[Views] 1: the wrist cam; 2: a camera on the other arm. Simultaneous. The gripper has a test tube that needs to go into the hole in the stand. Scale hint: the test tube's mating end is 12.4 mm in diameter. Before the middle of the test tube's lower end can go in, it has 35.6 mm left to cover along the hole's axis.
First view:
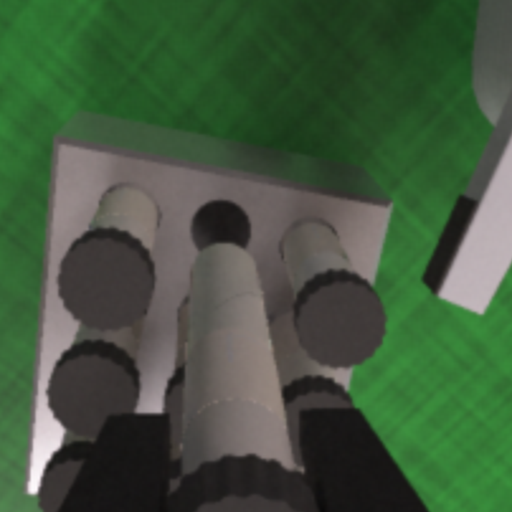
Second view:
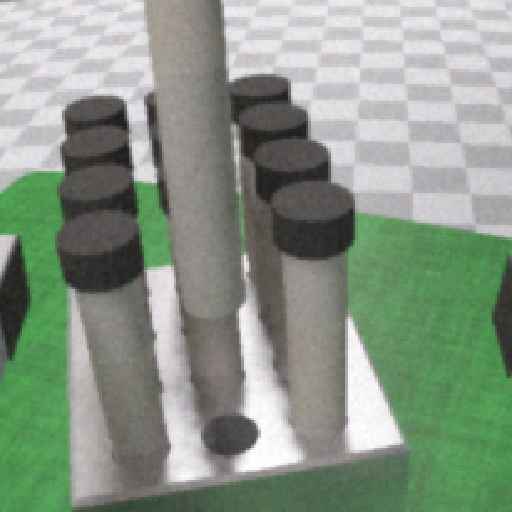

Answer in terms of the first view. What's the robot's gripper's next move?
It's lined up and straight, so guide it straight in.

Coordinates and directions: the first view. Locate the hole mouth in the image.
(221, 230)

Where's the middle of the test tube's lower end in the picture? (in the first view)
(224, 275)

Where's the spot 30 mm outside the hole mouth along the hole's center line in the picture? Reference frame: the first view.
(223, 266)

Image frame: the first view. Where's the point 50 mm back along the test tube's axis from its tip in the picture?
(230, 373)

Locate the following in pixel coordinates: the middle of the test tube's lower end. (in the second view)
(215, 302)

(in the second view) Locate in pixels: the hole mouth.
(230, 434)

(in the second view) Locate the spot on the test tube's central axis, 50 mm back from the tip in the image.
(188, 57)

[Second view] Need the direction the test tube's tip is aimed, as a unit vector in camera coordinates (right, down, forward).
[0.04, 0.76, 0.65]

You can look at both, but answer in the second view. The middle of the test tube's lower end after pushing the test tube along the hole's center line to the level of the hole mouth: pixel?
(230, 433)

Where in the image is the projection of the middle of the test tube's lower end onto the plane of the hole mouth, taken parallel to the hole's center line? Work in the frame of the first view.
(221, 231)

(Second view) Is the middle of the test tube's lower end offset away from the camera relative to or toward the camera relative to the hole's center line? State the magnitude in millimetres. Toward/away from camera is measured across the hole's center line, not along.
Away, 0.2 mm

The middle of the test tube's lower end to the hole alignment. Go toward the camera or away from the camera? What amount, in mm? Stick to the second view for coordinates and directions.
Toward, 0.2 mm
